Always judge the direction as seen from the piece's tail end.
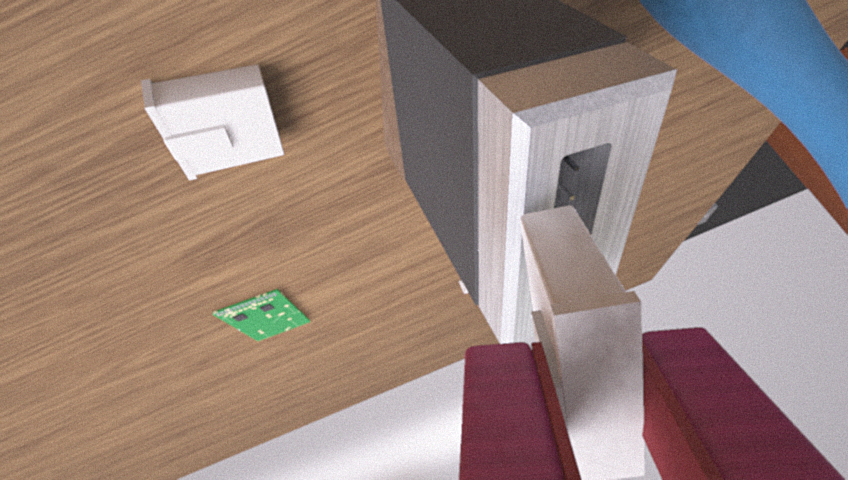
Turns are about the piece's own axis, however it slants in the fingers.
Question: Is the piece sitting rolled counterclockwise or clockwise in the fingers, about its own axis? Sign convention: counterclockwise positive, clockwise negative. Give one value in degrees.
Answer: 5.5
